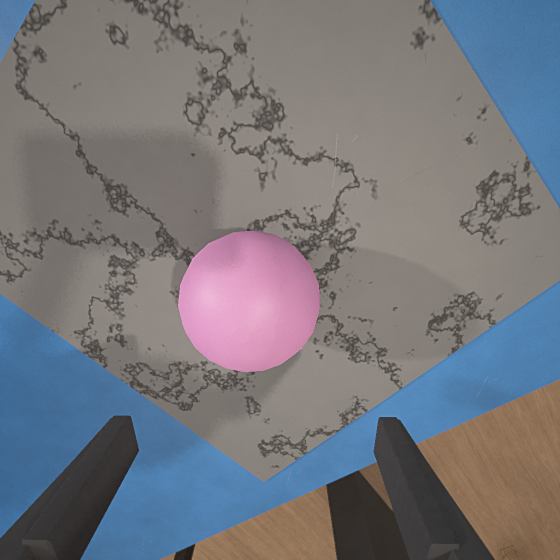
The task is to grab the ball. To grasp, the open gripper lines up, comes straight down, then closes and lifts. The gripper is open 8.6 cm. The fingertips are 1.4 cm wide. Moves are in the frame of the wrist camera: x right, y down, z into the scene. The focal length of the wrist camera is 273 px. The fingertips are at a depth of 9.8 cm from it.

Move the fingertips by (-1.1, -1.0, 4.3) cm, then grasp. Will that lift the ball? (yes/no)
no

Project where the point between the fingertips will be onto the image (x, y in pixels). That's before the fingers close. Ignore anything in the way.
(241, 368)
